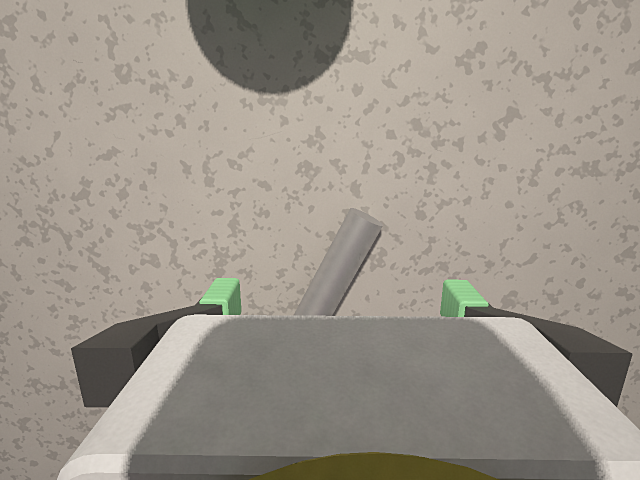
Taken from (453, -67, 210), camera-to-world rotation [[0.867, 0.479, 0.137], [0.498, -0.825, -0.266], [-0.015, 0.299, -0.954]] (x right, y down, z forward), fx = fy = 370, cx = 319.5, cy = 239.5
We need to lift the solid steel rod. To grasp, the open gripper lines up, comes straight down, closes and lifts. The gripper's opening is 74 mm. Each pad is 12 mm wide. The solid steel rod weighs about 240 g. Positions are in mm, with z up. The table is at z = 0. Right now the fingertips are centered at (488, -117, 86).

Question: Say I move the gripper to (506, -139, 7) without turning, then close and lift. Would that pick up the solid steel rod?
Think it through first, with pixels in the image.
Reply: Open fingertips: (280, 280) and (404, 281)
Their height above the table: 7 mm
Way in: clear.
The fingers overlap it by 13 mm from their tips.
Width at the pads: 26 mm
Once gripped, the pads press on it about 5° from head-on.
Weight: about 240 g
Center of mass: (328, 285), 2 mm horizontally from the middle of where it's gripped
The pads can hold that.
Answer: Yes

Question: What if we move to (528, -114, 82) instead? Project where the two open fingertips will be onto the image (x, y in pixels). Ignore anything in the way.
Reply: (336, 330) and (525, 331)

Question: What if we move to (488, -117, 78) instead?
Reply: (245, 287) and (435, 288)

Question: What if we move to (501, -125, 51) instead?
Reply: (274, 289) and (432, 290)

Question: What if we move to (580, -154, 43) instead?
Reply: (380, 391) and (517, 393)

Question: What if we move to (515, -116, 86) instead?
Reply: (305, 325) and (501, 327)

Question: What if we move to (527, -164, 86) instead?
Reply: (274, 426) and (452, 428)

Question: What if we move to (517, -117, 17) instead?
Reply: (314, 265) and (447, 266)

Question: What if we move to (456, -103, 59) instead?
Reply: (200, 204) and (377, 205)
